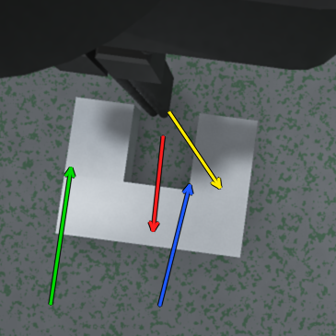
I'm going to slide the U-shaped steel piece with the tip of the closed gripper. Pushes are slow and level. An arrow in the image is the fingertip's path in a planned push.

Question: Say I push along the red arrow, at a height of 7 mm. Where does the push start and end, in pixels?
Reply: From (163, 136) to (153, 230)

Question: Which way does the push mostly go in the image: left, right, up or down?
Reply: down

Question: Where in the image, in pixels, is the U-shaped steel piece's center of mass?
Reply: (159, 184)

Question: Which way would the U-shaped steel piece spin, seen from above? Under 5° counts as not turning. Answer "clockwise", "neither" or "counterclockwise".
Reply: neither
